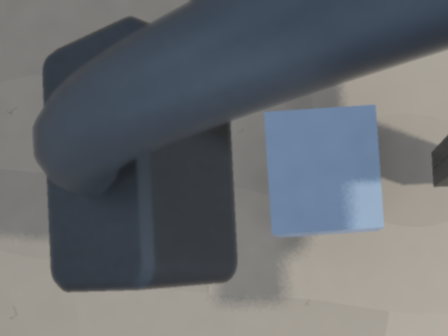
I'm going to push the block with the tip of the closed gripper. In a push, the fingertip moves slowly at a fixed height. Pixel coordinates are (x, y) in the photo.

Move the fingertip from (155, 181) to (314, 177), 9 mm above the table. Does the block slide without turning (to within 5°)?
Yes.
